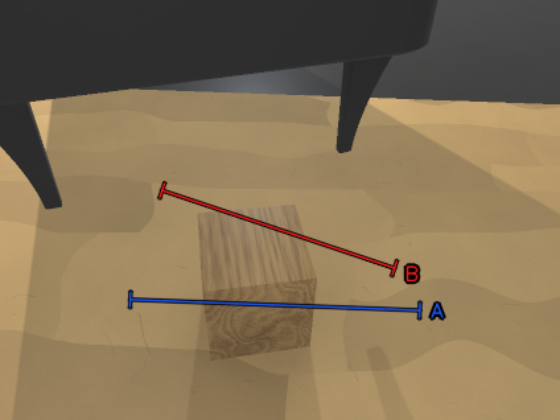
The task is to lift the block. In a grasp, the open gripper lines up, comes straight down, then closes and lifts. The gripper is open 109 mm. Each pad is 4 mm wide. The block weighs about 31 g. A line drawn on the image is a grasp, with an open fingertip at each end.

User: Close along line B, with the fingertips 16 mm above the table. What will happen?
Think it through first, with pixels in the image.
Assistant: Open fingertips: (162, 190) and (394, 268)
Way in: clear.
Between the pads: nothing. They close 4 mm to the side of it.
Answer: The fingers miss it, and close on air.
